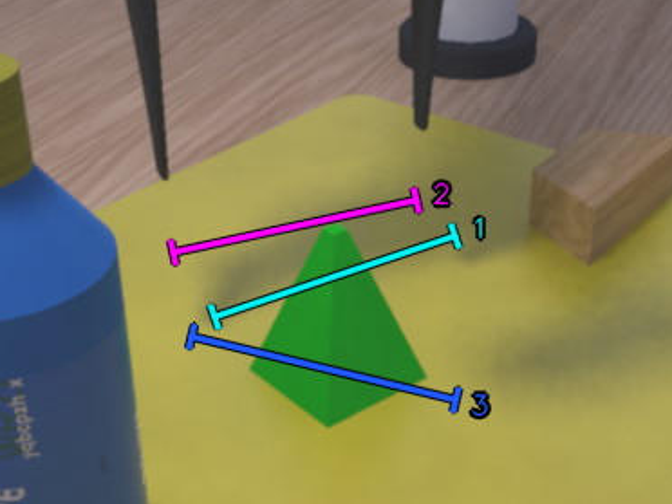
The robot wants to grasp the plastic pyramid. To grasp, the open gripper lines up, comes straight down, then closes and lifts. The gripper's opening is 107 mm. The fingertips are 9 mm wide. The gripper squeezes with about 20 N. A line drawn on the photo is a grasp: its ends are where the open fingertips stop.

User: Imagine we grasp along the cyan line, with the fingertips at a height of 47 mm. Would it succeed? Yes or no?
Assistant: Yes
